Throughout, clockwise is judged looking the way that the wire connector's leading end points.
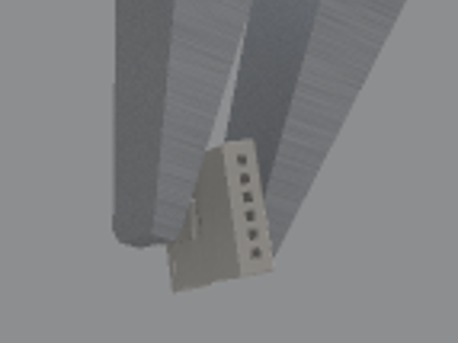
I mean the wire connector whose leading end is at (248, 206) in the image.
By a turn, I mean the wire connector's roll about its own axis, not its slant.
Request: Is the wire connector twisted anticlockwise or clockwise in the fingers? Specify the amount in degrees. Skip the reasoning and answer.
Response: Clockwise, 24°
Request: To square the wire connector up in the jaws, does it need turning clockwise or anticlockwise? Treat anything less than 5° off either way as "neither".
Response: Anticlockwise
